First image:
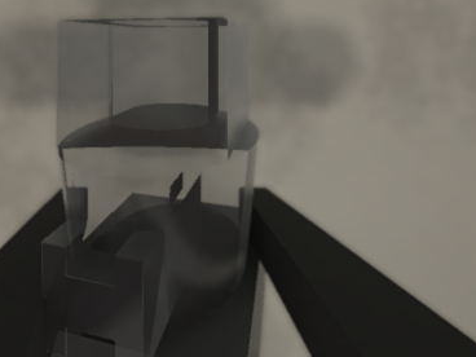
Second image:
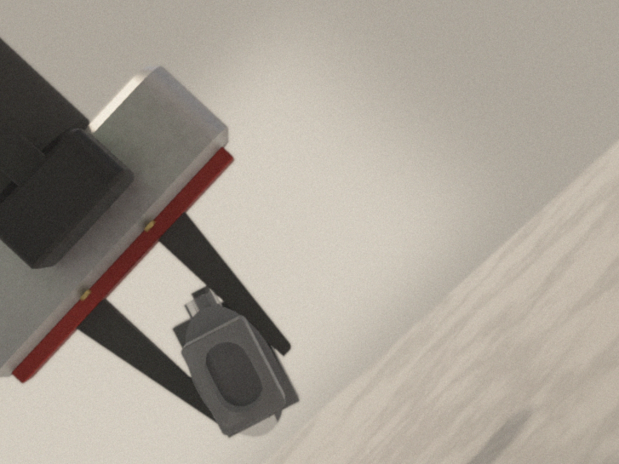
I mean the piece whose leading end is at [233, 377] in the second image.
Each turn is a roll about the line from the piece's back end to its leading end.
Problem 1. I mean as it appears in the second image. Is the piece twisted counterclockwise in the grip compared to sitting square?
No
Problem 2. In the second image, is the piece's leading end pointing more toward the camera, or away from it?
Toward
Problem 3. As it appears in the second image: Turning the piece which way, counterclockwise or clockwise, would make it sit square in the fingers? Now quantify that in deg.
Counterclockwise, 20°
